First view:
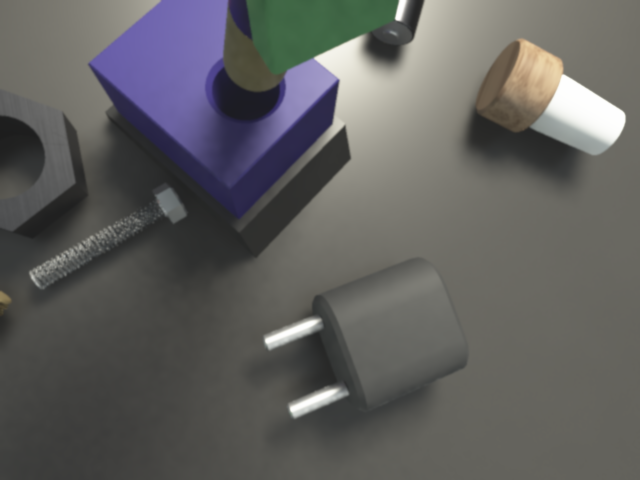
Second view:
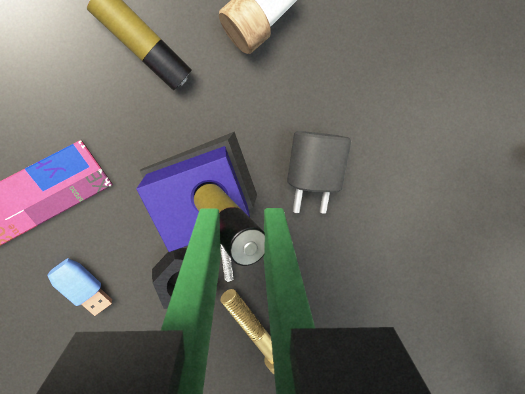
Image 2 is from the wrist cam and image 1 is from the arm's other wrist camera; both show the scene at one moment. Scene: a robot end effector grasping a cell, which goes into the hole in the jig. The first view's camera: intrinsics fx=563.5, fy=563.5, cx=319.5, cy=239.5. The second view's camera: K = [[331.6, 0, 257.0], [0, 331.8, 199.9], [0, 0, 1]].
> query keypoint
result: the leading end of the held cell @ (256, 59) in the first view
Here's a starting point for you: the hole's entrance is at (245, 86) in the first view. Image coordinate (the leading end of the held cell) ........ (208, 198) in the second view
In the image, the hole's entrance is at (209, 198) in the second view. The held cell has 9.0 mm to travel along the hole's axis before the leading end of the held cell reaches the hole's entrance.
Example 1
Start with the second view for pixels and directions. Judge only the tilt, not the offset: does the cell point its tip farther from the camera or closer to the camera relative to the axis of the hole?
Farther
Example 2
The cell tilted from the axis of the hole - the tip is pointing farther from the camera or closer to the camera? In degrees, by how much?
2° farther
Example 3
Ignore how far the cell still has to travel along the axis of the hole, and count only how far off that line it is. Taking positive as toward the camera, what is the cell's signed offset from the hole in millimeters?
+3.3 mm
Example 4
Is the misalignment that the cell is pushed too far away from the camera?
No
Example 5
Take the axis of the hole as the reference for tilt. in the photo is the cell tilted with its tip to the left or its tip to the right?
left
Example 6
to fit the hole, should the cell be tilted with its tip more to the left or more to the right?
right
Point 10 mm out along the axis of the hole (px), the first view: (242, 62)
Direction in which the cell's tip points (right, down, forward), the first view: [-0.20, -0.01, 0.98]
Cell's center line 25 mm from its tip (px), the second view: (225, 219)
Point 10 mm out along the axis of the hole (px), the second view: (209, 205)
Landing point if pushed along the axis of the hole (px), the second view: (209, 191)
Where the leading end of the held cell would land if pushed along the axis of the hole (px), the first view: (258, 80)
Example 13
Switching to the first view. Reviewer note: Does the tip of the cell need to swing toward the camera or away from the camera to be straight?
The tip needs to swing 16° toward the camera.
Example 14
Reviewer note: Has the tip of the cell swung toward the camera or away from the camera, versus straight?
The tip has swung 16° away from the camera.
